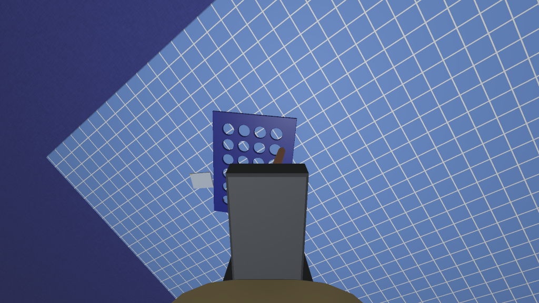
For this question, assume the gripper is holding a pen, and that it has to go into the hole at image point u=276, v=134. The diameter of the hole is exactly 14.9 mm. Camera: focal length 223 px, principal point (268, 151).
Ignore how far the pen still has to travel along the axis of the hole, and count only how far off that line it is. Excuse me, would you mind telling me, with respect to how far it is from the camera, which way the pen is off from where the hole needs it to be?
Too far from the camera

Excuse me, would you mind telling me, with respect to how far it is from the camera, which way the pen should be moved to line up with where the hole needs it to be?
Nearer the camera

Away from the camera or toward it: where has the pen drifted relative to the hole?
Away from it

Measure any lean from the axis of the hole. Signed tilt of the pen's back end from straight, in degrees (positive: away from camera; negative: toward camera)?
-3°

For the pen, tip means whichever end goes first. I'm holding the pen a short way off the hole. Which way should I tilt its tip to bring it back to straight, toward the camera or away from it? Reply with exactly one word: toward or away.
toward

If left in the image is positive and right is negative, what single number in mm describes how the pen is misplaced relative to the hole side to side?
-13.0 mm

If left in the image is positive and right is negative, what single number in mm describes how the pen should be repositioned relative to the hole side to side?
+13.0 mm

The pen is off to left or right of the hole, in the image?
Right
